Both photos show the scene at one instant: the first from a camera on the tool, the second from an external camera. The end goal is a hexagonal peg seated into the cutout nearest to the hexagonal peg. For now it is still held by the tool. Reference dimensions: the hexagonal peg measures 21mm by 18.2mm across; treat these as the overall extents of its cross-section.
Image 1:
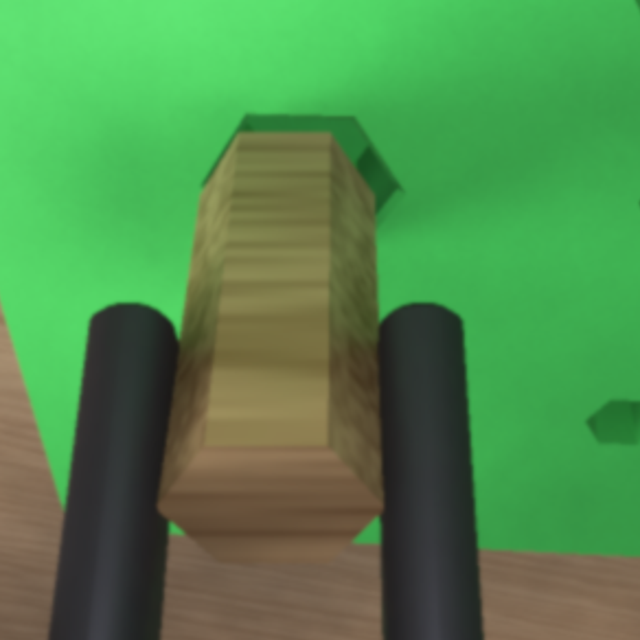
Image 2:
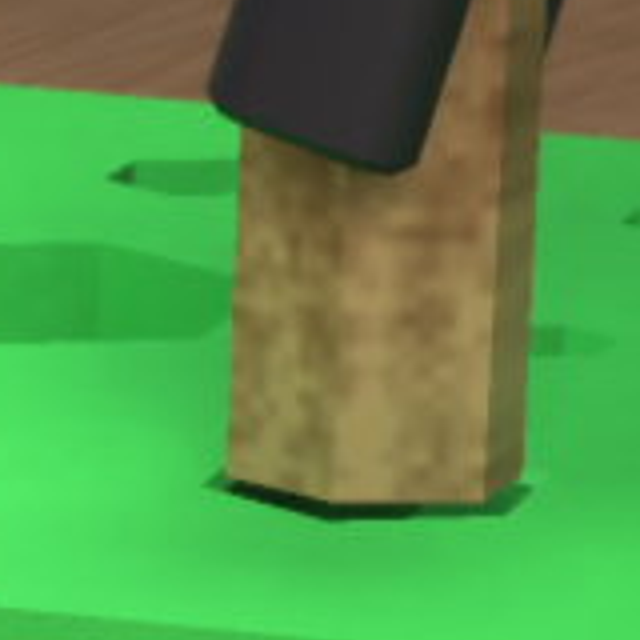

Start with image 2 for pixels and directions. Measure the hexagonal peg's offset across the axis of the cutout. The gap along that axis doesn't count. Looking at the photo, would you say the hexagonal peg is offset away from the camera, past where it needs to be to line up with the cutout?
No

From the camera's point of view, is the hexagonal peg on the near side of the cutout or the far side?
The near side.

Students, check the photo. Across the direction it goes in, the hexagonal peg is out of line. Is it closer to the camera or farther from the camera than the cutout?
Closer

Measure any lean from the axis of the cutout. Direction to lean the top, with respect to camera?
Toward the camera.

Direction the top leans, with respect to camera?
Away from the camera.

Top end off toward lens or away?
away
